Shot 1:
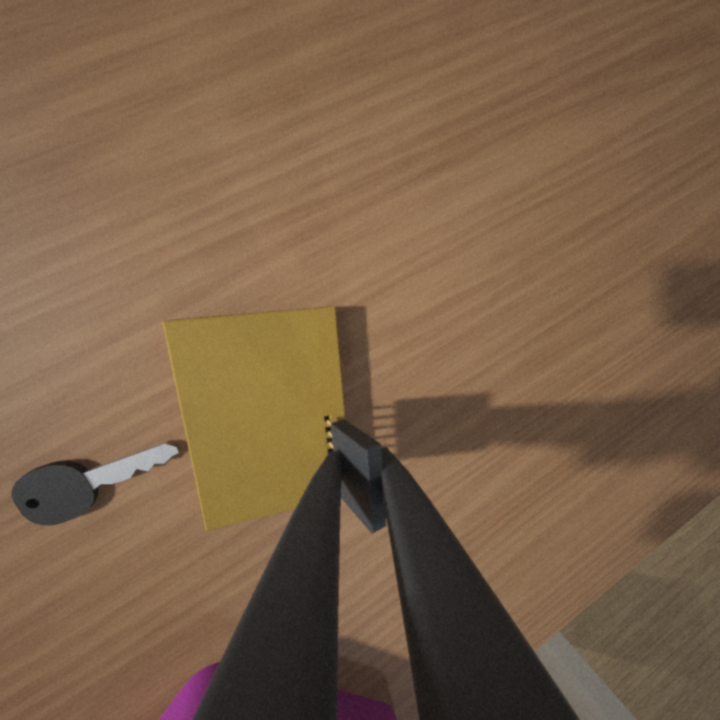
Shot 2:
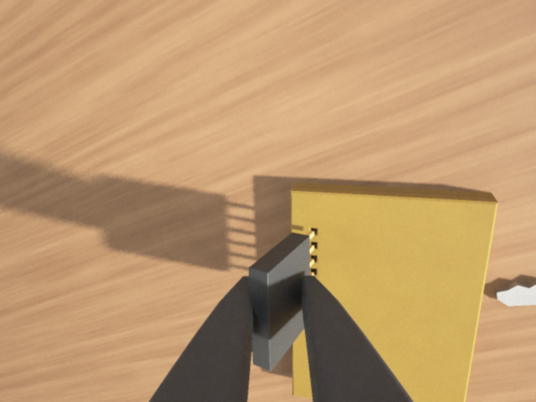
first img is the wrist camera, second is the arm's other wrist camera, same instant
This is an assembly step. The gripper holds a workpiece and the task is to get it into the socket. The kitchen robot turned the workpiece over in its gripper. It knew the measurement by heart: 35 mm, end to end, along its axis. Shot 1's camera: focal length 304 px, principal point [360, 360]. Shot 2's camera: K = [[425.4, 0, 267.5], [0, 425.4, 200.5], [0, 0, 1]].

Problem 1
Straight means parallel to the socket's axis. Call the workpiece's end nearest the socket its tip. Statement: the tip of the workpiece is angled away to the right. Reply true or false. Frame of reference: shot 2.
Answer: true
